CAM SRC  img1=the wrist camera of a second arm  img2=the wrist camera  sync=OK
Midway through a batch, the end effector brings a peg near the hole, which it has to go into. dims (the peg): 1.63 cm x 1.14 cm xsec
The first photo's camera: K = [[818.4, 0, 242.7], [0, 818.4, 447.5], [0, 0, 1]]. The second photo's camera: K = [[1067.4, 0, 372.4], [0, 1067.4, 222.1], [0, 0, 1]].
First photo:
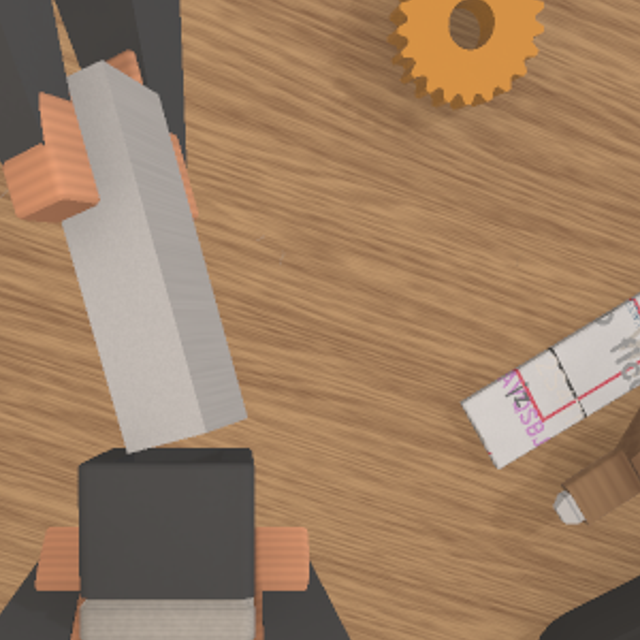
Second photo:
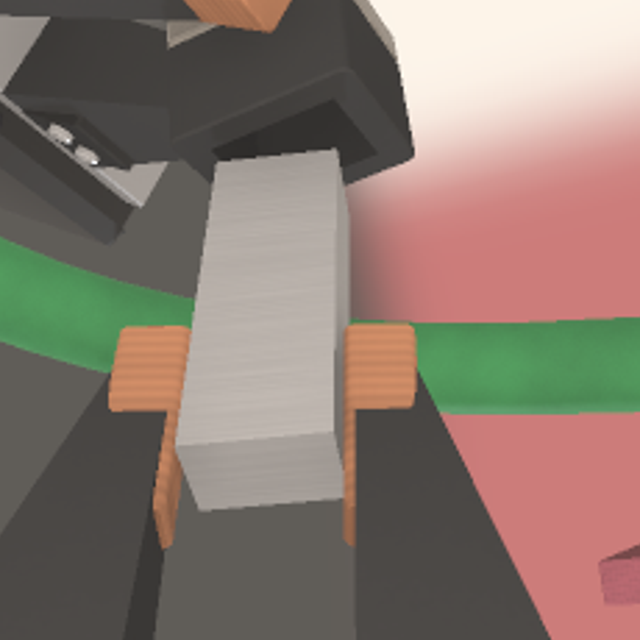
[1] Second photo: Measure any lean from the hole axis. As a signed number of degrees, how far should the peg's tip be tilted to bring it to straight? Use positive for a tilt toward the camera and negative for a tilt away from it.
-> +14°

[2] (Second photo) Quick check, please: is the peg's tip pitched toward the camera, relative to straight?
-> No

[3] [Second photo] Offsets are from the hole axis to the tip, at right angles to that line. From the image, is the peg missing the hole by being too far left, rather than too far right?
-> Yes

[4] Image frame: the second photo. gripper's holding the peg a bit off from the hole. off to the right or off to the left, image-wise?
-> to the left

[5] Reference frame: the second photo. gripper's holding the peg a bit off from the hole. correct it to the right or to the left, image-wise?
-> to the right

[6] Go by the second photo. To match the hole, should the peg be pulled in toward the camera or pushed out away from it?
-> Pulled in

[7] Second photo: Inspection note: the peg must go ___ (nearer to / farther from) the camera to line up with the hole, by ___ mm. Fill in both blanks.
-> Nearer to, 3.9 mm

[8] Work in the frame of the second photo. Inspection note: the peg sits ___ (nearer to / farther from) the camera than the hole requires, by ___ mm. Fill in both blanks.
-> Farther from, 3.9 mm

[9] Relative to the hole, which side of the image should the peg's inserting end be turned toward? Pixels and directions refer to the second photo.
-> Left

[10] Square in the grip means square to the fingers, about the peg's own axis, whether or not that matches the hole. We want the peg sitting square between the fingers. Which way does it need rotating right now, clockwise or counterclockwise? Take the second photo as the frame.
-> It needs rotating clockwise, by 7°.

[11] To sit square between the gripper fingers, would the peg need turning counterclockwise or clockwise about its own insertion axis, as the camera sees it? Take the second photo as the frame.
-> Clockwise

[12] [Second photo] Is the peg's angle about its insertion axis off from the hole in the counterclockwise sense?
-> No.

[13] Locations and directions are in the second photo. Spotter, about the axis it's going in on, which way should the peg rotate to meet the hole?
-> Counterclockwise

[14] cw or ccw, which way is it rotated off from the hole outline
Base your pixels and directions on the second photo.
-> cw
